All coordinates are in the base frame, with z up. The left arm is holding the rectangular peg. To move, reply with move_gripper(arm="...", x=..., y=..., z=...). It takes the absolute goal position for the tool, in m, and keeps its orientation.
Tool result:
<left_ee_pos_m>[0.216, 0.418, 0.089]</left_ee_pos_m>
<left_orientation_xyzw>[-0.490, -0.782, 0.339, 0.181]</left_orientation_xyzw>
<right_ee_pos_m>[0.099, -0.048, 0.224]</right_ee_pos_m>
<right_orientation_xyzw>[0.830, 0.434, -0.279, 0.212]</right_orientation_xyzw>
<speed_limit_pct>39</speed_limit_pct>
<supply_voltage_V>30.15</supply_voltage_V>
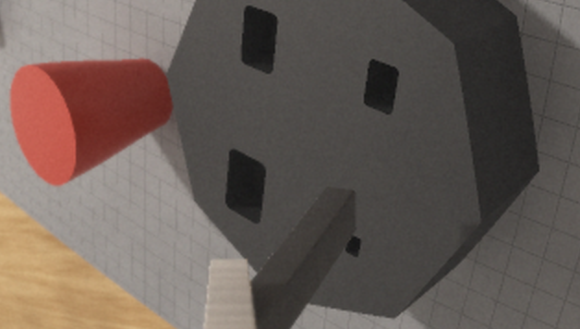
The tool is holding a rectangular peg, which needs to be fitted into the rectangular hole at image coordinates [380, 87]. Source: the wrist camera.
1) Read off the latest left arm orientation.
[-0.490, -0.782, 0.339, 0.181]
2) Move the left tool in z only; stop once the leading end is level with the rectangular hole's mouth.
move_gripper(arm="left", x=0.216, y=0.418, z=0.070)
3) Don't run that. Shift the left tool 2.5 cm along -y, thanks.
move_gripper(arm="left", x=0.216, y=0.393, z=0.089)
